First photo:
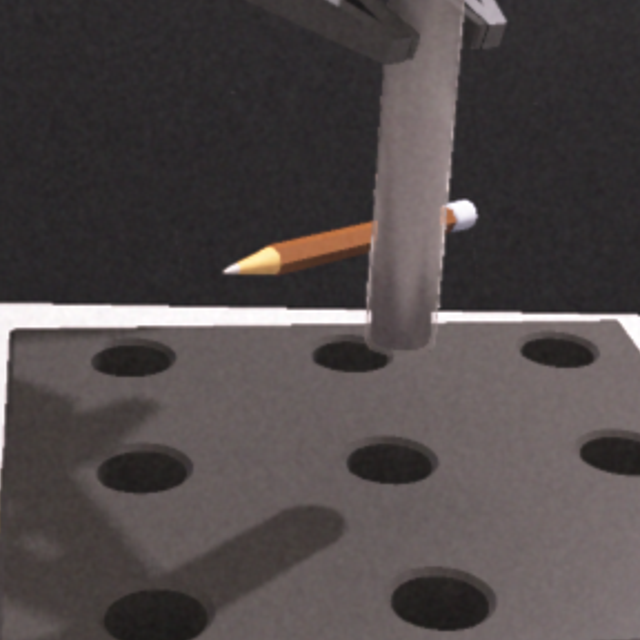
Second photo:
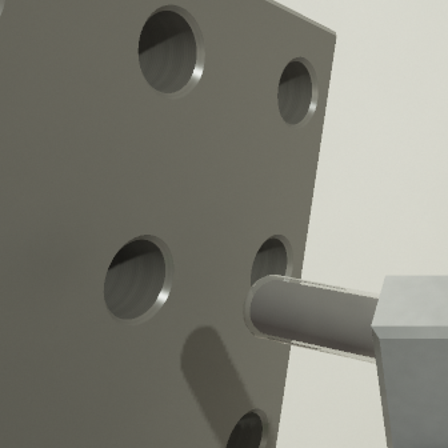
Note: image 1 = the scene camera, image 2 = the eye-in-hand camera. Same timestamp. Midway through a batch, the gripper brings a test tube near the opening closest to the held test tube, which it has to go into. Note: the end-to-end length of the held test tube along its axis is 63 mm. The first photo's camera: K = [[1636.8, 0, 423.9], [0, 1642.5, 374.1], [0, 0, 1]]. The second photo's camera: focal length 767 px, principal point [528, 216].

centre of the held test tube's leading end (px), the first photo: [399, 346]
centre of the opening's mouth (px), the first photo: [389, 459]
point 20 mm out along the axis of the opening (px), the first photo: [398, 347]
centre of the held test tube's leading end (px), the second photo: [263, 305]
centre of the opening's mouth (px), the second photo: [140, 280]
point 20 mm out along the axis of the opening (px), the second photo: [240, 301]
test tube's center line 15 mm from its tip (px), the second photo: [336, 320]
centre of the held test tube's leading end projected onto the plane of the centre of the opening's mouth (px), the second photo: [156, 283]
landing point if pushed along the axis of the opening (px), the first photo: [389, 471]
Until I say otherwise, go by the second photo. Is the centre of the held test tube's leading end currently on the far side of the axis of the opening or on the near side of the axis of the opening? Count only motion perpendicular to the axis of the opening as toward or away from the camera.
far side
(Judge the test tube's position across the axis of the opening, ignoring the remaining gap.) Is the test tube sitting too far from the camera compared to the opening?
Yes
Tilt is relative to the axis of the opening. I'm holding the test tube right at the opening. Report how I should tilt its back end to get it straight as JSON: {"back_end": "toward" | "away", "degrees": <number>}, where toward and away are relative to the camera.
{"back_end": "away", "degrees": 8}
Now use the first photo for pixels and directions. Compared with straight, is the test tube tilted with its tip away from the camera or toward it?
It's tilted with its tip toward the camera.
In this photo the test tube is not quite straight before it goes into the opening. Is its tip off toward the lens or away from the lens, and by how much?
Toward the lens, 8°
